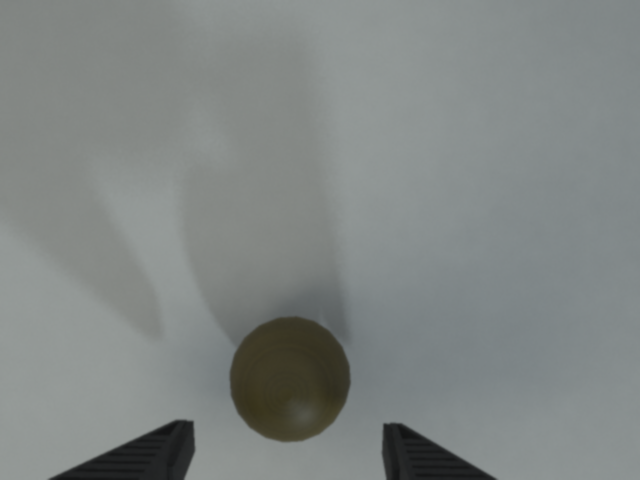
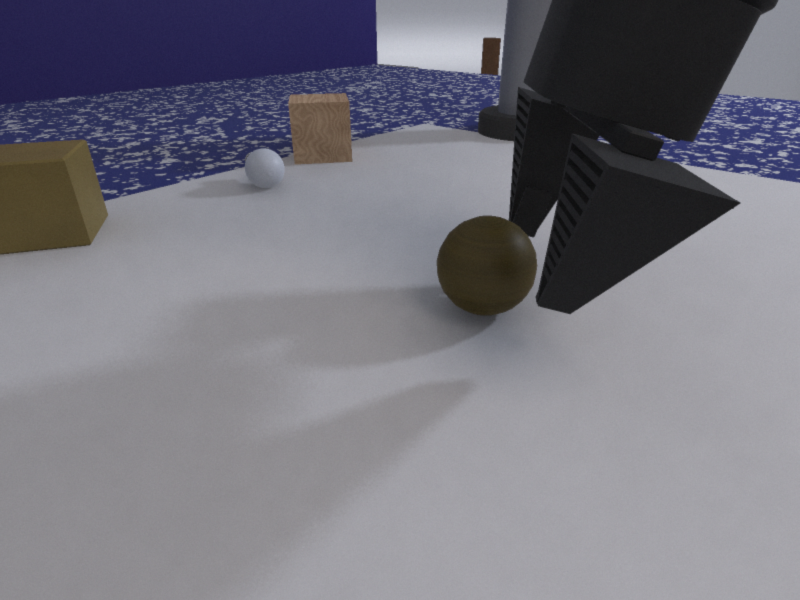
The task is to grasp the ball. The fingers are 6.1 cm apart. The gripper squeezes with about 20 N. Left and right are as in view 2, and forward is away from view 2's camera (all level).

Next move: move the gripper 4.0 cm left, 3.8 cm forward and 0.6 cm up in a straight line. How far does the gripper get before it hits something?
About 1.9 cm
